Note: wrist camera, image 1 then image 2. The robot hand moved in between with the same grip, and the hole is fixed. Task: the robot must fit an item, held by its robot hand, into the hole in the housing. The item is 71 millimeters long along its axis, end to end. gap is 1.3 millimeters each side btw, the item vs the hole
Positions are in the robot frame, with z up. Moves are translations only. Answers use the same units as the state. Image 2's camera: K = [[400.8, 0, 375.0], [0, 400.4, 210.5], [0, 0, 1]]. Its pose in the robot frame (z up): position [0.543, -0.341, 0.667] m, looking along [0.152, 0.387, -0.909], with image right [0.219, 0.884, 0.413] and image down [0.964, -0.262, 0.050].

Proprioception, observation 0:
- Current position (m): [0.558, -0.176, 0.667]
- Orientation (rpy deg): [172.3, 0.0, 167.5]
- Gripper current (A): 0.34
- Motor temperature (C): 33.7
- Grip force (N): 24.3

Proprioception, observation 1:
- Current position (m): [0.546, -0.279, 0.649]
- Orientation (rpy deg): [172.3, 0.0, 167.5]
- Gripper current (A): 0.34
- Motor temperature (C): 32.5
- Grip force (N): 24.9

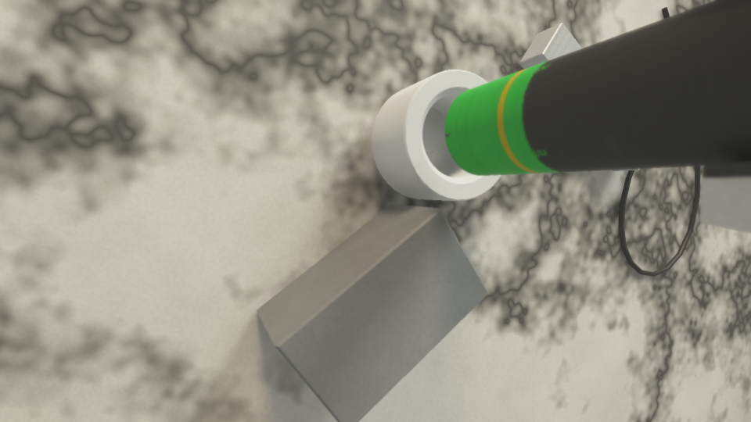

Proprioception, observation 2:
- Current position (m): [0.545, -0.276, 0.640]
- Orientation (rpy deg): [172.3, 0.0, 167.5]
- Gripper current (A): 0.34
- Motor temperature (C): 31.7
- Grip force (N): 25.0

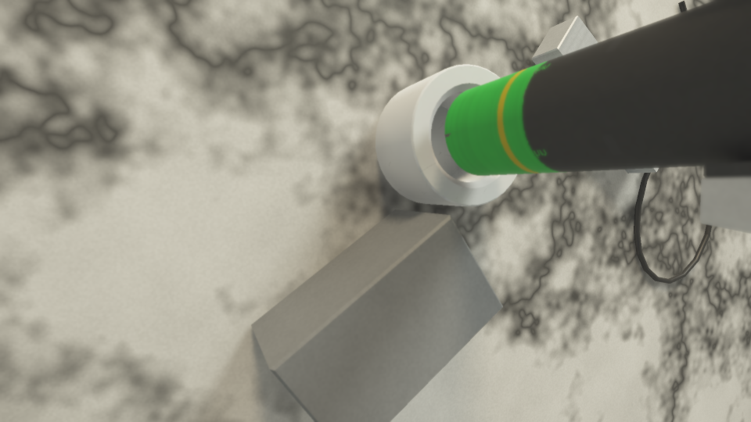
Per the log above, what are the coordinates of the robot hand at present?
[0.545, -0.276, 0.640]
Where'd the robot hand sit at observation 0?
[0.558, -0.176, 0.667]
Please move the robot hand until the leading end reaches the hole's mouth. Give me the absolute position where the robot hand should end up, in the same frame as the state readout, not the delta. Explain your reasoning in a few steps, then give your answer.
Now at [0.545, -0.276, 0.640]
Move by [0.001, 0.003, -0.006]
x: 0.545 + 0.001 = 0.546
y: -0.276 + 0.003 = -0.273
z: 0.640 - 0.006 = 0.634
Final answer: [0.546, -0.273, 0.634]
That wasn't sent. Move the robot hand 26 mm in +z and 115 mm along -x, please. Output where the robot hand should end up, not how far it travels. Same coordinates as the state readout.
[0.430, -0.276, 0.666]
